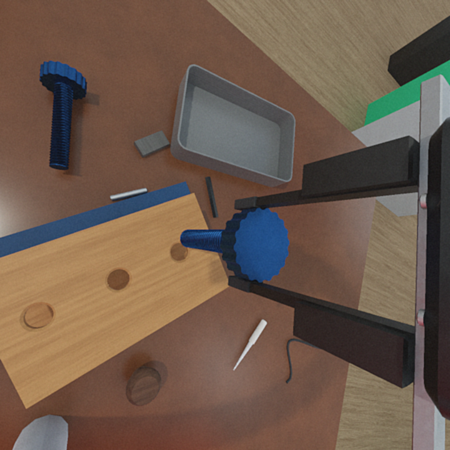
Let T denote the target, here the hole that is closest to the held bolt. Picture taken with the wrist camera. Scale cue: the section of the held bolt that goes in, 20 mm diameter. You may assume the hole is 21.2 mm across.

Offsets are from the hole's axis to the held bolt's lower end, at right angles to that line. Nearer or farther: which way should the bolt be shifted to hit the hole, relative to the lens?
Nearer
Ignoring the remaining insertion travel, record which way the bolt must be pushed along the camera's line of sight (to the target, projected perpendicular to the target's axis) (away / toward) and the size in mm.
Toward, 2.2 mm
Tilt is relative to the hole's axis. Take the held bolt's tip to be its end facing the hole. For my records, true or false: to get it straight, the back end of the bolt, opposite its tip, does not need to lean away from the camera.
True
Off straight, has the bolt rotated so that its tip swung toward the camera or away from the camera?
Toward the camera
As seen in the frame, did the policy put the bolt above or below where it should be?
Above
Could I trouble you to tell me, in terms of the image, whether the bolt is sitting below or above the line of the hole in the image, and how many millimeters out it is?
Above, 14.7 mm
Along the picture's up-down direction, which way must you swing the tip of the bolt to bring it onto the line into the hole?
Downward
